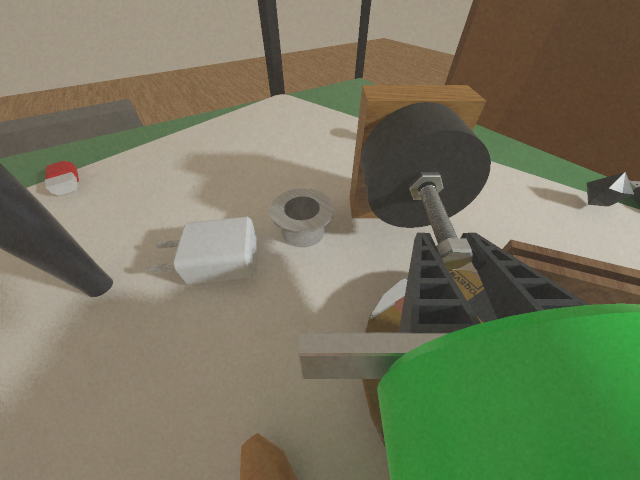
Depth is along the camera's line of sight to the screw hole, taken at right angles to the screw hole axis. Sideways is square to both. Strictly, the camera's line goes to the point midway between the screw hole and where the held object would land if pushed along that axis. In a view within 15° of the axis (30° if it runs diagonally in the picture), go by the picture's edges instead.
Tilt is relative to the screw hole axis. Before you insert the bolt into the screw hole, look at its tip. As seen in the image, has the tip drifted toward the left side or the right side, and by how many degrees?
The right side, 2.0 degrees
